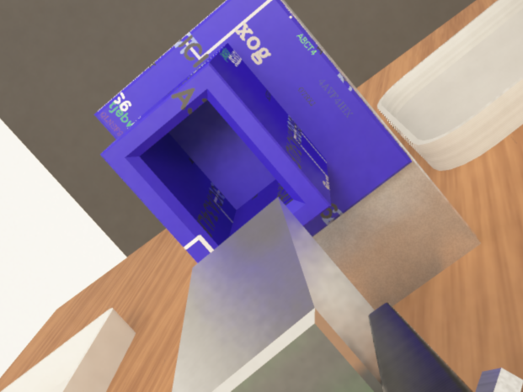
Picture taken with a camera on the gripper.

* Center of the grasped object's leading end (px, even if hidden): (286, 290)
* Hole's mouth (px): (215, 180)
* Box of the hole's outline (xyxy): [137, 101, 293, 256]
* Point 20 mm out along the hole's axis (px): (203, 210)
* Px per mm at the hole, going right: 4.5
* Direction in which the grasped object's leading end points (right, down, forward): [-0.04, -0.12, 0.99]
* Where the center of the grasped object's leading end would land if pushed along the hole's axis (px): (290, 224)
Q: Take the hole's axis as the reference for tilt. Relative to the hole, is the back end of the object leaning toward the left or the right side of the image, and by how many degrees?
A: Toward the right side, 4 degrees
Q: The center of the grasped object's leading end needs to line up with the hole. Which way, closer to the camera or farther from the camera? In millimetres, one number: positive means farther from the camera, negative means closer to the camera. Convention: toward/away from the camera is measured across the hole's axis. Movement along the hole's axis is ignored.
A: -6.4
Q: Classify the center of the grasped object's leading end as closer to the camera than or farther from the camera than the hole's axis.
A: Farther
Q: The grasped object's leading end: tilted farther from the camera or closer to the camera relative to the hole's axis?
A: Farther
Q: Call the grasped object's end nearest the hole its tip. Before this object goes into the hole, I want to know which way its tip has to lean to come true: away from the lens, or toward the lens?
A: Toward the lens
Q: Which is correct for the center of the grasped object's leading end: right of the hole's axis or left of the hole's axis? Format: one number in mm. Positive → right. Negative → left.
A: +18.5
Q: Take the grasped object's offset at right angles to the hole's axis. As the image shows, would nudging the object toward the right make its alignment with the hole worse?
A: Yes
